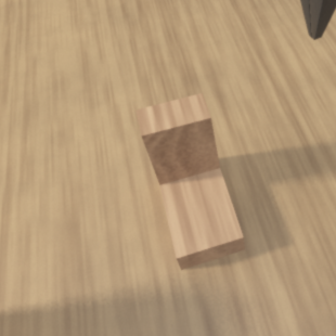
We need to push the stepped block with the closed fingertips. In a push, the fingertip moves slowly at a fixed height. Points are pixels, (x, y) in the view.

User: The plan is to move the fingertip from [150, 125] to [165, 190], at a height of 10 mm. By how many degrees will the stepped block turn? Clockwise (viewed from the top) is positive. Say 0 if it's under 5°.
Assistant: -35
